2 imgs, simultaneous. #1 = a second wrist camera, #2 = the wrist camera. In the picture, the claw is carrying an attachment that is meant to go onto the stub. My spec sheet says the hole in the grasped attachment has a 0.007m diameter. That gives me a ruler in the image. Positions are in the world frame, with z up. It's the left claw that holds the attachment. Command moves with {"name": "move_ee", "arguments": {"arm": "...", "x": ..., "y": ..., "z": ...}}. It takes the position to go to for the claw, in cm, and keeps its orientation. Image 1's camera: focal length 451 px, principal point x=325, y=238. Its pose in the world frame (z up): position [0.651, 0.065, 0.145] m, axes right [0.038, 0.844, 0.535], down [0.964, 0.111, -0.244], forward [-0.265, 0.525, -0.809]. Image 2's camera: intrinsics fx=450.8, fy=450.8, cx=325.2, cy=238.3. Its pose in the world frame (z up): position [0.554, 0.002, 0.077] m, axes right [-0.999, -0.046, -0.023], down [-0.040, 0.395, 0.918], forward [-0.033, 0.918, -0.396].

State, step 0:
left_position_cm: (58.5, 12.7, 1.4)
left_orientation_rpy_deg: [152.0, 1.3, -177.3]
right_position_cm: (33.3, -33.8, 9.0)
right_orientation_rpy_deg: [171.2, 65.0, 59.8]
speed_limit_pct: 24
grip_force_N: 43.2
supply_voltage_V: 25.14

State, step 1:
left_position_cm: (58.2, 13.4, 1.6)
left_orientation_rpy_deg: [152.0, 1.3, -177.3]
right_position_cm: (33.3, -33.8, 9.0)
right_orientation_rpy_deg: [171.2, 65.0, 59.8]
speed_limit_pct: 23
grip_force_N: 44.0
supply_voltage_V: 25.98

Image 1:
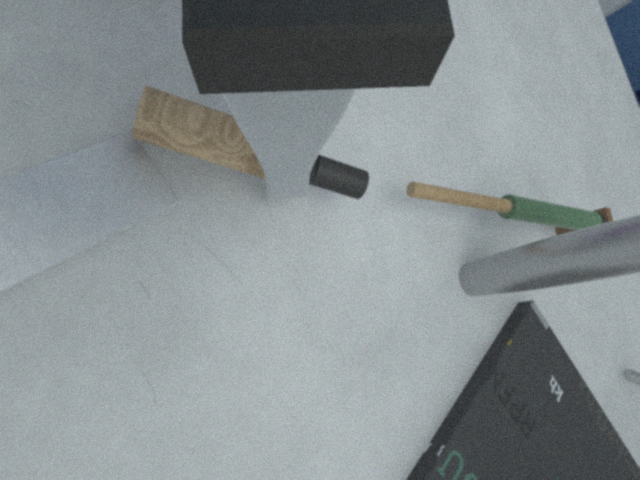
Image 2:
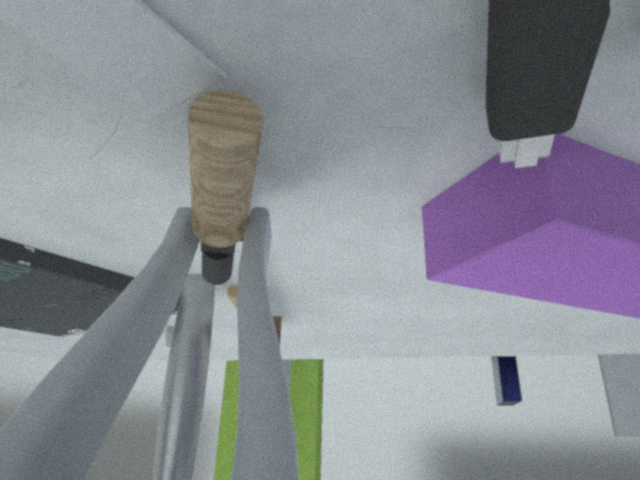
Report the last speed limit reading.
23%
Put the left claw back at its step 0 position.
{"name": "move_ee", "arguments": {"arm": "left", "x": 58.5, "y": 12.7, "z": 1.4}}
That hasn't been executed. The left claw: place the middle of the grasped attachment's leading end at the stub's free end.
{"name": "move_ee", "arguments": {"arm": "left", "x": 57.9, "y": 15.8, "z": 1.6}}
